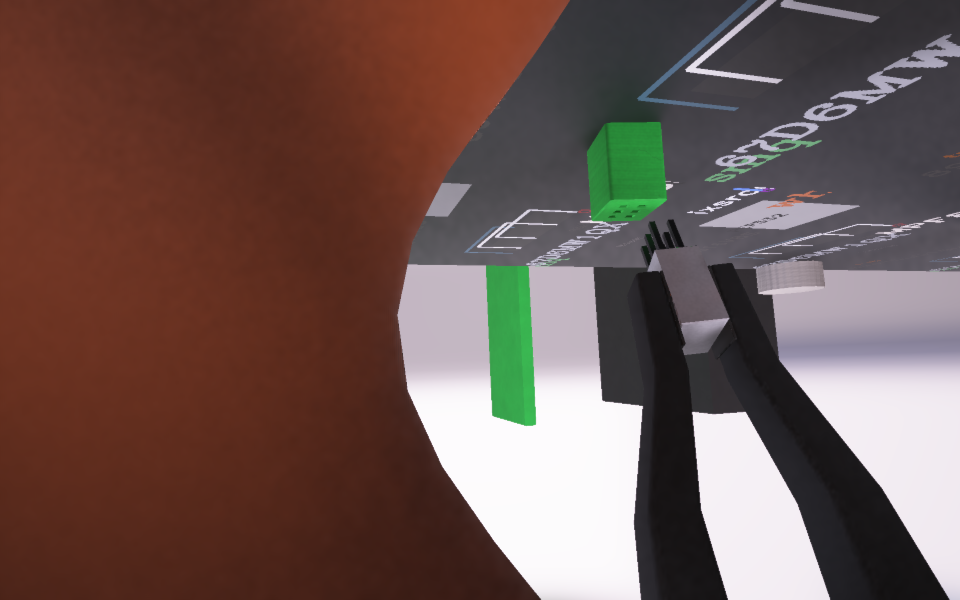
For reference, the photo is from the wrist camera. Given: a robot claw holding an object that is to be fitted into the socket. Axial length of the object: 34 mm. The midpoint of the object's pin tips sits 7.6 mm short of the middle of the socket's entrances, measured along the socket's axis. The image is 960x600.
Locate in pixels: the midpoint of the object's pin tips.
(656, 234)
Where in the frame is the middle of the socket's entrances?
(627, 211)
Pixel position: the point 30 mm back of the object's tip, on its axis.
(690, 326)
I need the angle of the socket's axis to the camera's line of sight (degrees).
75 degrees
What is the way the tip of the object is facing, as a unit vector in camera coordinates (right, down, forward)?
[-0.10, -0.82, 0.56]
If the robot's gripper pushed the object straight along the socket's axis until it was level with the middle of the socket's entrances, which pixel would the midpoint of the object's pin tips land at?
(654, 208)
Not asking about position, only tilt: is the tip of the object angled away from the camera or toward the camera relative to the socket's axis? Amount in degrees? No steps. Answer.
away, 25 degrees
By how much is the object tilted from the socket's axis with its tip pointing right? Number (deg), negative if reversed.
-12
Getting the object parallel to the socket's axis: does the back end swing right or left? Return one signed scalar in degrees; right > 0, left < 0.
-12
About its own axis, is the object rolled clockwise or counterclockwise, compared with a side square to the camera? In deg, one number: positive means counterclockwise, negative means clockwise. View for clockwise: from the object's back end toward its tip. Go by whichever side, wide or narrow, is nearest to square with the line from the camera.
-25
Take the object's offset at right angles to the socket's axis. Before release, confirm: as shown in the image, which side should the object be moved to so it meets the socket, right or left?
Left
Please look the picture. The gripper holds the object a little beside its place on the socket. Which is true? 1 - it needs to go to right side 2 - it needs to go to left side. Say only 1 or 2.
2
